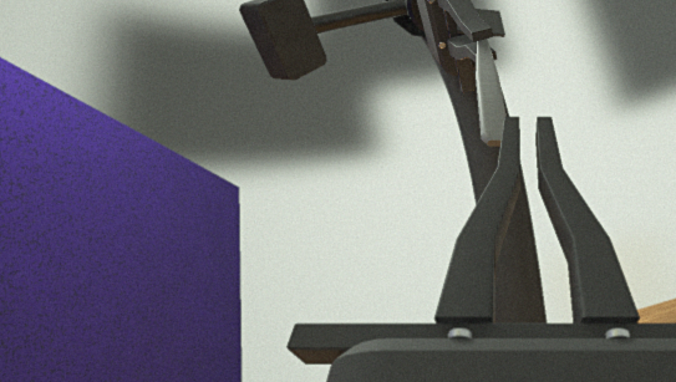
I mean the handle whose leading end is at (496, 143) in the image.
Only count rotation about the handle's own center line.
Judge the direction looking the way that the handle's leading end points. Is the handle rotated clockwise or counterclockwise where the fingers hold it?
counterclockwise

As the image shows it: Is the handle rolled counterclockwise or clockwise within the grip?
clockwise

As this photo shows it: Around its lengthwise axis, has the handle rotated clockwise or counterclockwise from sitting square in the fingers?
clockwise

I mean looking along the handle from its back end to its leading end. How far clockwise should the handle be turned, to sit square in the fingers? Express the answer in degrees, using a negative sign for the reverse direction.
15
